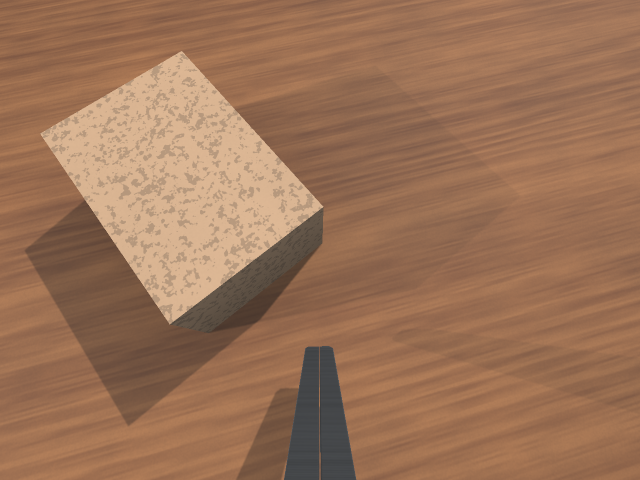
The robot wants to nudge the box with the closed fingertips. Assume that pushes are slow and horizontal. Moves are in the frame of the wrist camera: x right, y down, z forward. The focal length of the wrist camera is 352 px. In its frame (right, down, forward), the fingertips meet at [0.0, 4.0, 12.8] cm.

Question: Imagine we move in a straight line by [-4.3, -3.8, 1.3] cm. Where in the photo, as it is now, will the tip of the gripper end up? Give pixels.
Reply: [212, 244]

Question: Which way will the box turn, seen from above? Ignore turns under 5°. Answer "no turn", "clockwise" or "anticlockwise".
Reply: clockwise

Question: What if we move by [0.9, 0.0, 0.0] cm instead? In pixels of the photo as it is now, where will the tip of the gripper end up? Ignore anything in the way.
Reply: [345, 350]
